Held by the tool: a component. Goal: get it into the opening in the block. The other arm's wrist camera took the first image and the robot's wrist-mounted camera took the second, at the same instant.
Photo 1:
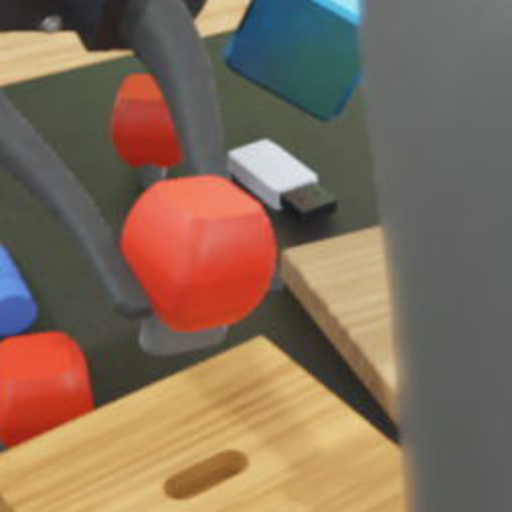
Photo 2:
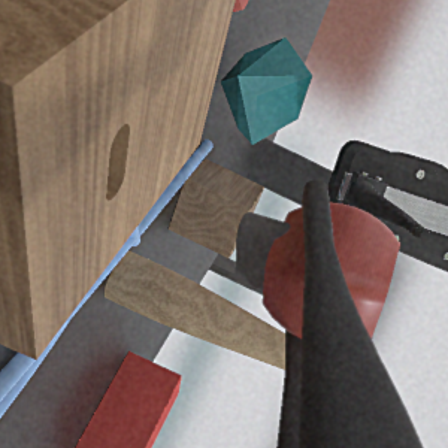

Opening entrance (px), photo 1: (206, 474)
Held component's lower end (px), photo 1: (182, 341)
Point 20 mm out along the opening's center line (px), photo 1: (202, 395)
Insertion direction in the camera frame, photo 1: [0.00, 0.78, 0.62]
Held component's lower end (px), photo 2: (241, 248)
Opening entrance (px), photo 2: (117, 164)
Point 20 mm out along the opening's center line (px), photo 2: (210, 208)
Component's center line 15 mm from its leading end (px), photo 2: (314, 269)
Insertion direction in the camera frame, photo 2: [-0.90, -0.43, -0.07]
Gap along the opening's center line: 29 mm
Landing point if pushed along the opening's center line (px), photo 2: (103, 181)
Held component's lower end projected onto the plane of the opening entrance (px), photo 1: (188, 459)

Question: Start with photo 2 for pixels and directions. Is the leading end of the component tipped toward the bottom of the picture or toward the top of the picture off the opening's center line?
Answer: Down

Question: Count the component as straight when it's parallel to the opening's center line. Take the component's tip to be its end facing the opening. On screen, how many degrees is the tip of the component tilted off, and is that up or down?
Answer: 9°, down

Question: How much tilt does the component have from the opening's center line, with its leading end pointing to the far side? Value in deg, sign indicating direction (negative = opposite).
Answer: 10

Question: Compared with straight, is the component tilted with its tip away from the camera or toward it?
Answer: It's tilted with its tip away from the camera.

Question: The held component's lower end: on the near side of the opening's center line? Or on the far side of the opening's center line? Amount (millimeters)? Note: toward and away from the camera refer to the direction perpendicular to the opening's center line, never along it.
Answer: Near side, 3 mm

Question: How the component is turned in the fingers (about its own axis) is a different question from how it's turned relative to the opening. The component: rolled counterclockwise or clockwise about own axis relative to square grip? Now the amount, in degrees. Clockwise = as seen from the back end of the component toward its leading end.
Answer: Counterclockwise, 5°

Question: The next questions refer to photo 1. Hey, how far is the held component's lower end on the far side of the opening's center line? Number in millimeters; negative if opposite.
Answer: 4

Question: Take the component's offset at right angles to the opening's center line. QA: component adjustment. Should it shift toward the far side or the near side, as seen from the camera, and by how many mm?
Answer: Near side, 4 mm

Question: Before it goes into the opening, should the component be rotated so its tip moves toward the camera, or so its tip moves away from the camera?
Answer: It should be rotated so its tip moves away from the camera.

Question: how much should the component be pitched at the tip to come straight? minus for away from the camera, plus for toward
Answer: -7°
